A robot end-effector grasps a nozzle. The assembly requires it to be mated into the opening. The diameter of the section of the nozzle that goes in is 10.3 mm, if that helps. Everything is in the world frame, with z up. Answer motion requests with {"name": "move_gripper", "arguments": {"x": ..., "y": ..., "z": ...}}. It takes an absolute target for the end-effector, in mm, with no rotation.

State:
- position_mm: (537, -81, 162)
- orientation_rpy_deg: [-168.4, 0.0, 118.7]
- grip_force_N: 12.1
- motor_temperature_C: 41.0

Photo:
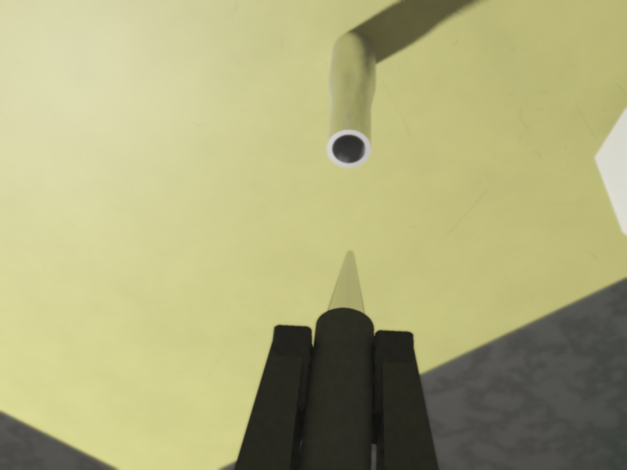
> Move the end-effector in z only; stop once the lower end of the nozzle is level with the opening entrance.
{"name": "move_gripper", "arguments": {"x": 537, "y": -81, "z": 108}}
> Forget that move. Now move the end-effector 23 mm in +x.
{"name": "move_gripper", "arguments": {"x": 560, "y": -81, "z": 162}}
